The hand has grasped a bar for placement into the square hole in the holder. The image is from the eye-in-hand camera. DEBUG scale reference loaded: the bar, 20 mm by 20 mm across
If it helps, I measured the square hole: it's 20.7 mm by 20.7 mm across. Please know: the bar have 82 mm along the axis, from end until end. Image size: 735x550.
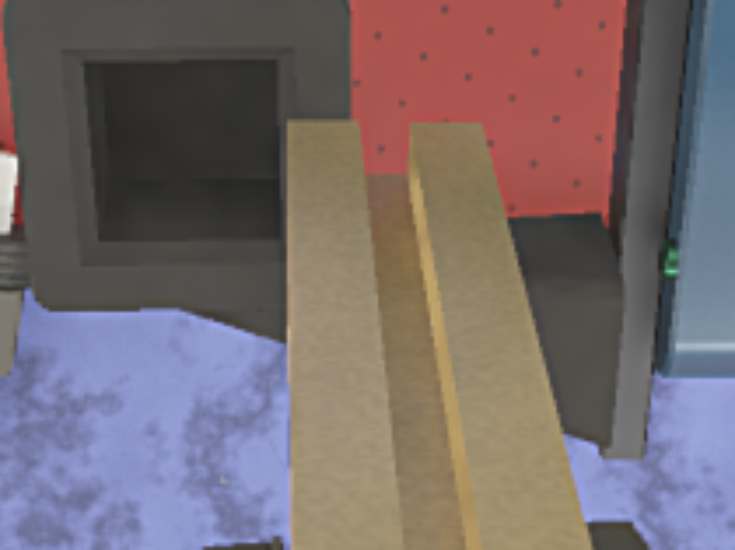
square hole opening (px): (184, 160)
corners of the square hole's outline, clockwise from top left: (81, 67), (277, 65), (281, 247), (96, 249)
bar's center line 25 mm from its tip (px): (394, 320)
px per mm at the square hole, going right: 9.2
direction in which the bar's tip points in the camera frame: [-0.04, -0.56, 0.82]
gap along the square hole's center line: 9.7 mm
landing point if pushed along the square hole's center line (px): (377, 178)

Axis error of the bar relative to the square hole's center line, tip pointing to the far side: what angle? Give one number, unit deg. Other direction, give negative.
0

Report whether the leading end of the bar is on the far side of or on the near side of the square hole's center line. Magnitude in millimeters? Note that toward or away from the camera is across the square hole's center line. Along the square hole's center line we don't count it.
2.0 mm to the far side

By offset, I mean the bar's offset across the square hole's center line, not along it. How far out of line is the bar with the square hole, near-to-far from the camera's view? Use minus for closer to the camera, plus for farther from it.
+2.0 mm

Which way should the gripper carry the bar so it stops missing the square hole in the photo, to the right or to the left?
It should carry it to the left.
